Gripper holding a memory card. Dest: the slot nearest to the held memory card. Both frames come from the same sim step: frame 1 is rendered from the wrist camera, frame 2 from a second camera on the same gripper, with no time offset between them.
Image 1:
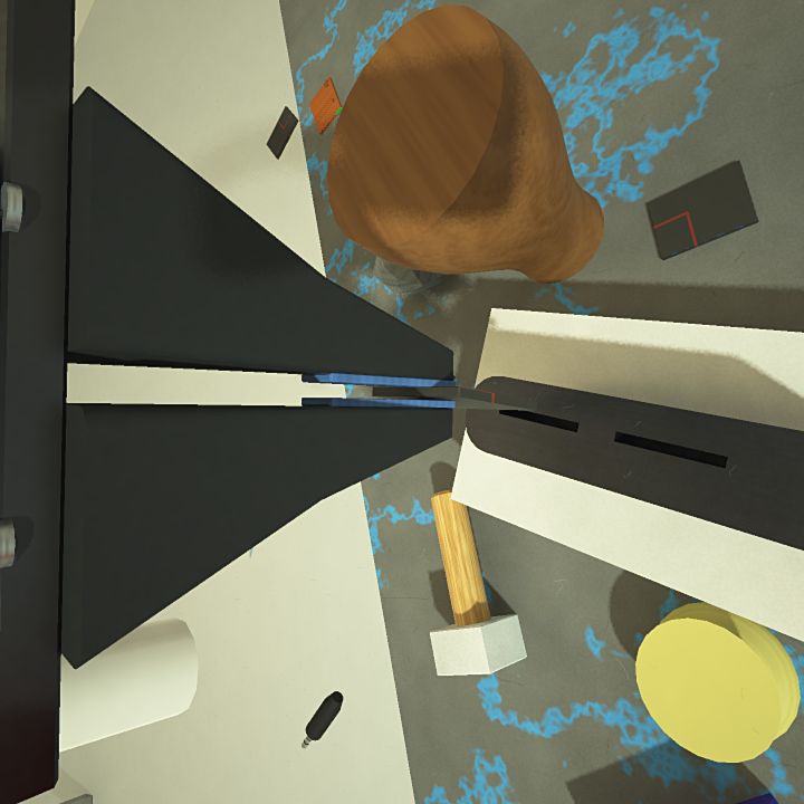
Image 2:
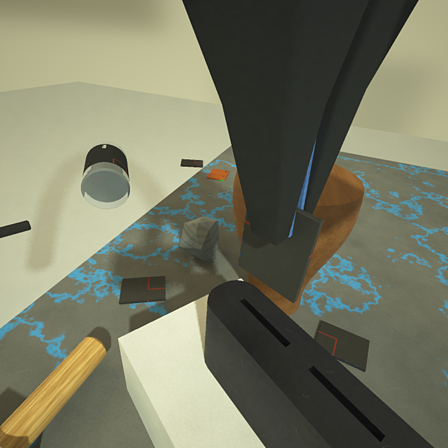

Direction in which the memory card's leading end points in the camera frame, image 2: [-0.10, 0.82, 0.56]
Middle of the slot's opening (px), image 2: [263, 321]
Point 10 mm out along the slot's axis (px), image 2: [267, 301]
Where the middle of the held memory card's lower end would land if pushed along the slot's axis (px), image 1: [526, 411]

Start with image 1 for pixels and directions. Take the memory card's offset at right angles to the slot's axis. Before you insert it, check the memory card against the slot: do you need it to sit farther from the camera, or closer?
Closer
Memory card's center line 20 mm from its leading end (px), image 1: [446, 397]
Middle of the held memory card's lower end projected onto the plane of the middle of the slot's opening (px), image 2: [259, 313]

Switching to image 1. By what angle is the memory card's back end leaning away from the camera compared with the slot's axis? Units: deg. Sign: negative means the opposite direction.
-2

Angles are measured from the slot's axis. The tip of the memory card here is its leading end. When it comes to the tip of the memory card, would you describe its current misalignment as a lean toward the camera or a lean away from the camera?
Away
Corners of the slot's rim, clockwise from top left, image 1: [500, 404], [579, 422], [577, 432], [498, 413]
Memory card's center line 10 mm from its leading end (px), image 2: [270, 260]
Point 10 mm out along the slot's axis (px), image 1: [516, 414]
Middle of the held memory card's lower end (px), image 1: [494, 405]
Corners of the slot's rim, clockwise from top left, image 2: [239, 301], [244, 298], [290, 343], [285, 347]
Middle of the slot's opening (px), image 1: [536, 418]

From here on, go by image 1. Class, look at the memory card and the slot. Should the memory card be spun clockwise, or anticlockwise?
clockwise
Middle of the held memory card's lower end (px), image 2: [265, 282]

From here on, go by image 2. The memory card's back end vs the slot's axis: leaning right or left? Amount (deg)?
2° right
